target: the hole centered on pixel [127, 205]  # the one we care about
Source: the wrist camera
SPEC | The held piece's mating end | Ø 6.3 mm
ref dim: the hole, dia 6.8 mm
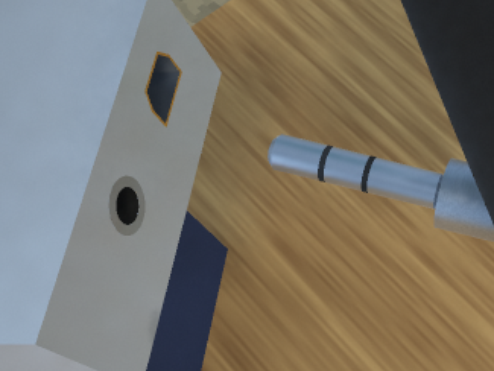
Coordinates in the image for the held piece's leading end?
(273, 150)

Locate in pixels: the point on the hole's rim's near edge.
(115, 206)

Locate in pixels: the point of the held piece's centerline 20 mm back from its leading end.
(387, 178)

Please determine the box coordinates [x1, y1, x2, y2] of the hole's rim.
[115, 186, 138, 224]

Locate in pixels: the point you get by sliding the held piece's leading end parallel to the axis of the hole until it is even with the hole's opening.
(111, 150)

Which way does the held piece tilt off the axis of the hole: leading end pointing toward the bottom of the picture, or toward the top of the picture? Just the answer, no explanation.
Up

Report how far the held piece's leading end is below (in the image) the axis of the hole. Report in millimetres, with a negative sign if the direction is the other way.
-10

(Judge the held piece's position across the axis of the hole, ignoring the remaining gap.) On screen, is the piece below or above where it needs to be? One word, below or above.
above

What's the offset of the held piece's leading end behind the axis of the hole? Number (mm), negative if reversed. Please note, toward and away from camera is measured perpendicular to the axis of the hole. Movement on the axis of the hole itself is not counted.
-4

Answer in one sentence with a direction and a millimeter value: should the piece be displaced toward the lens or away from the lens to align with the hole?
It should be displaced 4 mm away from the lens.

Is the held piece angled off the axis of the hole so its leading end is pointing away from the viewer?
No

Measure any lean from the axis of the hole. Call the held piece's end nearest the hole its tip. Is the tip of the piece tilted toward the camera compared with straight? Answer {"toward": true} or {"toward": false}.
{"toward": true}
